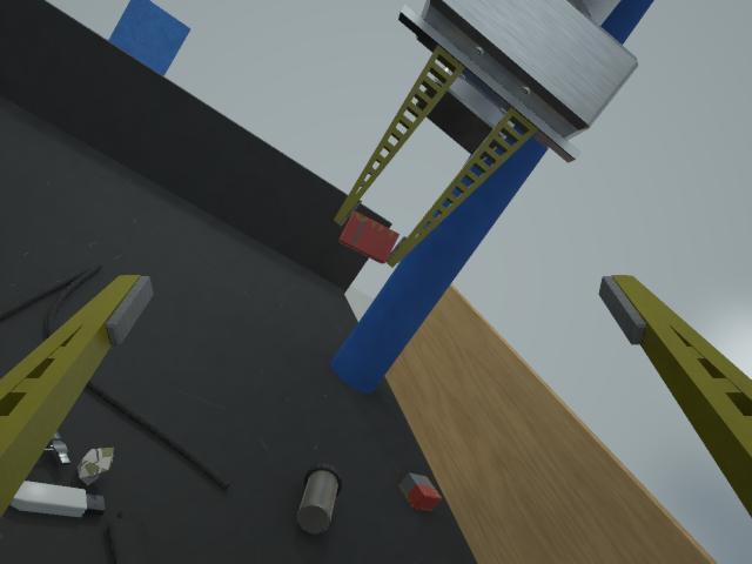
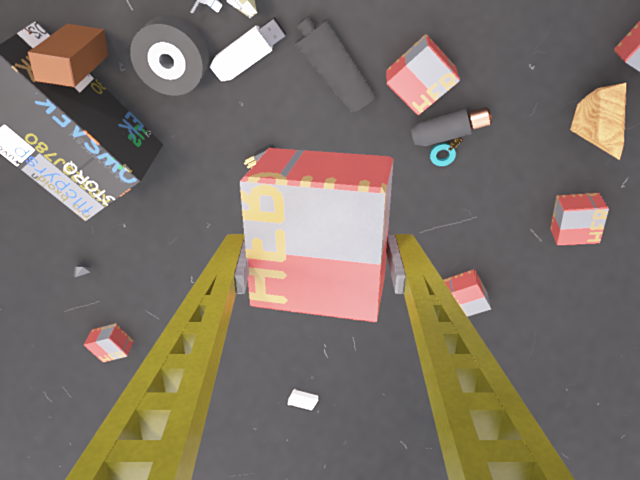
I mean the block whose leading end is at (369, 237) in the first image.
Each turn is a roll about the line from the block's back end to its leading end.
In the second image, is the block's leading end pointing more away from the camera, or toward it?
Away
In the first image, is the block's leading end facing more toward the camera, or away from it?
Toward
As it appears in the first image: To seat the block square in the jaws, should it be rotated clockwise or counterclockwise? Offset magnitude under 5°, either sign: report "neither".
Clockwise
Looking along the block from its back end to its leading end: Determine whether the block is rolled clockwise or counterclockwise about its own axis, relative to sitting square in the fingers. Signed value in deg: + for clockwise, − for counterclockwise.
+12
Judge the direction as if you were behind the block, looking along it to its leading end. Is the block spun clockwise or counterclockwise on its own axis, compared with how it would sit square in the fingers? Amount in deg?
12° clockwise
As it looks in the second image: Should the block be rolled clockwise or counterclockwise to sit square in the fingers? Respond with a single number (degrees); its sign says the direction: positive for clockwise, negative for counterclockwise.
-12
